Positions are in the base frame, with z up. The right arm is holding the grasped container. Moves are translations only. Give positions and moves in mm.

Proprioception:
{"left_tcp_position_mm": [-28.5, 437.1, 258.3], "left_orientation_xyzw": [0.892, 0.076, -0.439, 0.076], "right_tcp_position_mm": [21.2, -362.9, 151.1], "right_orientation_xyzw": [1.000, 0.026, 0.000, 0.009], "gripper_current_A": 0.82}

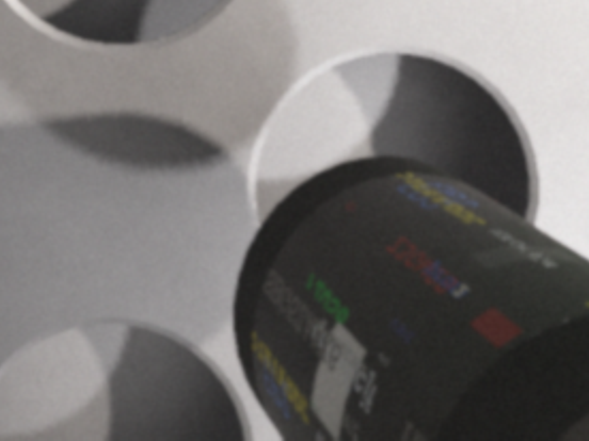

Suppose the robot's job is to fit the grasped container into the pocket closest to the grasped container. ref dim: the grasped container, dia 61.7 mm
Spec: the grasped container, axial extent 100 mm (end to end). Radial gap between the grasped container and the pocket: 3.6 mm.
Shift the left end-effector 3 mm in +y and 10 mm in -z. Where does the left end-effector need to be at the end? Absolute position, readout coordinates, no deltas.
[-28.5, 440.1, 248.3]
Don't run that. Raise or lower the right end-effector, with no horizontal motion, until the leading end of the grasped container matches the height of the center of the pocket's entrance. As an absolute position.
[21.2, -362.9, 105.0]
